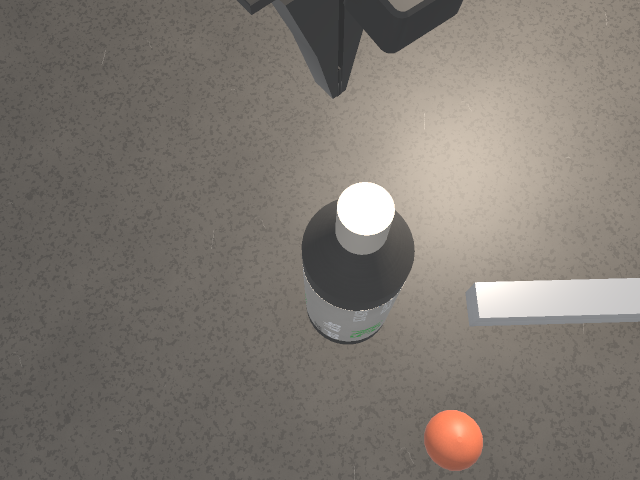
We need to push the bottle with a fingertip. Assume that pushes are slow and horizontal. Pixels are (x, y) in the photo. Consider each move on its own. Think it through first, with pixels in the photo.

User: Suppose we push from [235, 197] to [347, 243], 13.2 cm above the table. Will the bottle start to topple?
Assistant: Center of mass: [352, 275]
The push is 13.2 cm up, and the edge of the base is 3.3 cm past the center of mass.
Tipping takes table friction over about 0.2, and most tables have more.
Answer: Yes

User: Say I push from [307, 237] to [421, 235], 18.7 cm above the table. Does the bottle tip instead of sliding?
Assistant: Center of mass: [352, 275]
The push is 18.7 cm up, and the edge of the base is 3.3 cm past the center of mass.
Tipping takes table friction over about 0.2, and most tables have more.
Answer: Yes.
